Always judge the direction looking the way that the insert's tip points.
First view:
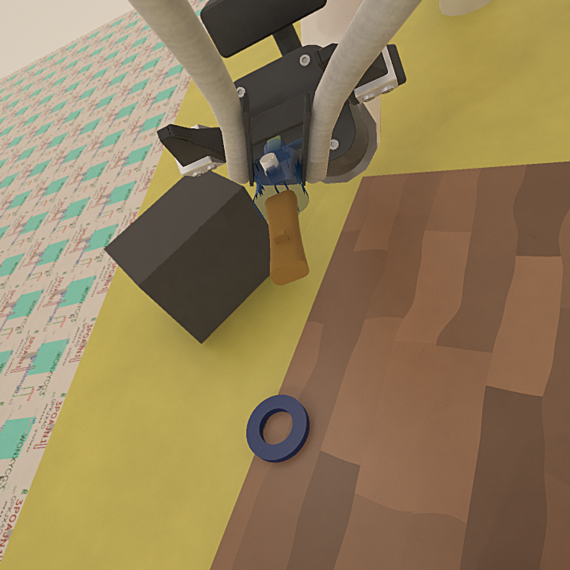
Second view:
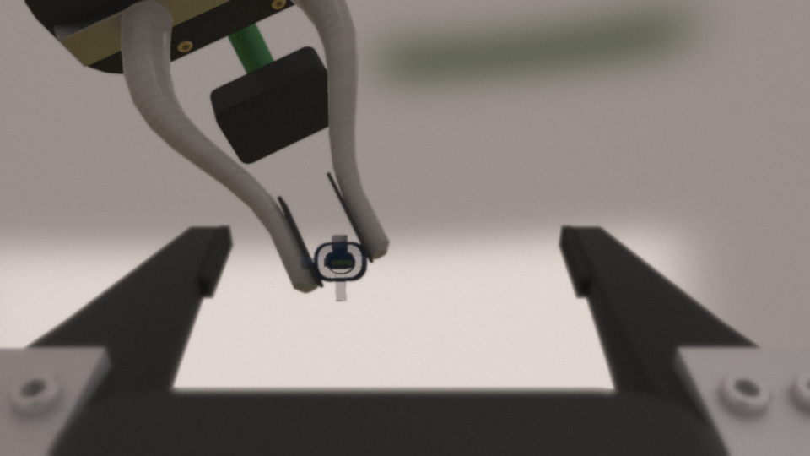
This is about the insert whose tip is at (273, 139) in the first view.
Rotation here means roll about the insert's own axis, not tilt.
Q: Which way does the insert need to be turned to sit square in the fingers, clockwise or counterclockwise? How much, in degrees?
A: Clockwise, 25°
